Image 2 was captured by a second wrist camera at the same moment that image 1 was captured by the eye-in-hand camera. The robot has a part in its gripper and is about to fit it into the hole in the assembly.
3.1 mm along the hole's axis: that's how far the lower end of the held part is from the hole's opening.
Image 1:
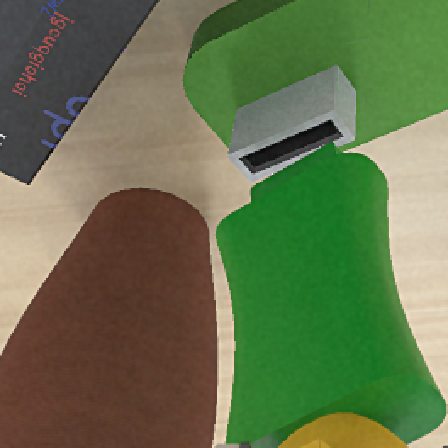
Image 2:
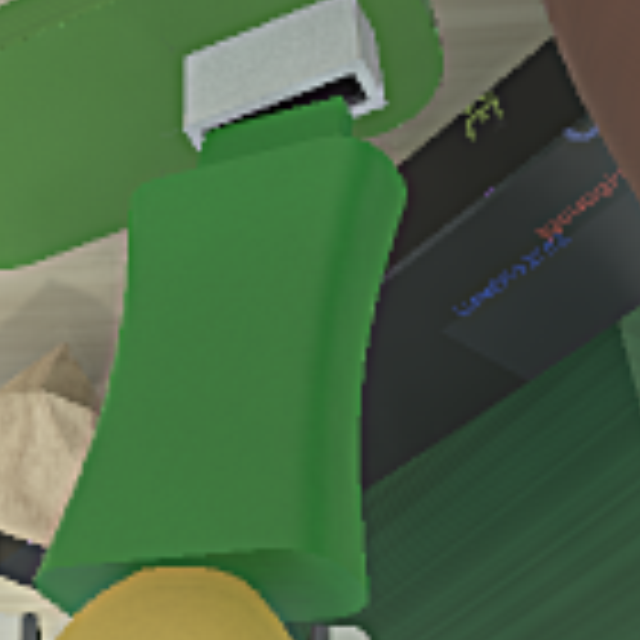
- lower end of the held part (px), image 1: (295, 168)
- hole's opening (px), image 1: (290, 147)
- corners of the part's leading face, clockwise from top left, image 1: (252, 186), (331, 141), (339, 151), (260, 195)
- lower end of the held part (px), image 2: (278, 121)
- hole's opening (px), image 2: (284, 116)
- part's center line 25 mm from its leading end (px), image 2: (244, 316)
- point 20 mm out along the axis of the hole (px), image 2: (294, 253)
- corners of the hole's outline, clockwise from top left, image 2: (209, 134), (350, 79), (360, 97), (221, 151)
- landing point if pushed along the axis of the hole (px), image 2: (276, 102)
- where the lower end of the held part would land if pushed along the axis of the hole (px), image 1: (296, 156)
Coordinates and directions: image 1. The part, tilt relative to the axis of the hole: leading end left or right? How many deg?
9° left
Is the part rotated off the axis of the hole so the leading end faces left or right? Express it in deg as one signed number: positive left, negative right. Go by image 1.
9
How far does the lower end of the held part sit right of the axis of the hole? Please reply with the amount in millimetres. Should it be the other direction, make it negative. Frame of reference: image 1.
1
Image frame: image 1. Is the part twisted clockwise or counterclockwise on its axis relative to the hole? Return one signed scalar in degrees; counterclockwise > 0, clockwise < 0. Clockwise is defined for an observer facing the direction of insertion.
1
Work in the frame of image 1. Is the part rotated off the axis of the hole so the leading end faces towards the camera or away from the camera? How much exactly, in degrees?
6° away
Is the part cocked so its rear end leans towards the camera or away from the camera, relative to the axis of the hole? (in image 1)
towards
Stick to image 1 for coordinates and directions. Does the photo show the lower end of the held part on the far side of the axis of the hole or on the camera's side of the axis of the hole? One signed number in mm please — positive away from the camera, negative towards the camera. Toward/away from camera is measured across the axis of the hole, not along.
2
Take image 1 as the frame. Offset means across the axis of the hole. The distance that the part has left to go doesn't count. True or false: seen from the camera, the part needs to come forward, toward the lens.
True
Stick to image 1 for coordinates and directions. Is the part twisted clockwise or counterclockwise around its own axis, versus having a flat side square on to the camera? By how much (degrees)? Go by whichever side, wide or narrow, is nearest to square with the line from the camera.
27° counterclockwise
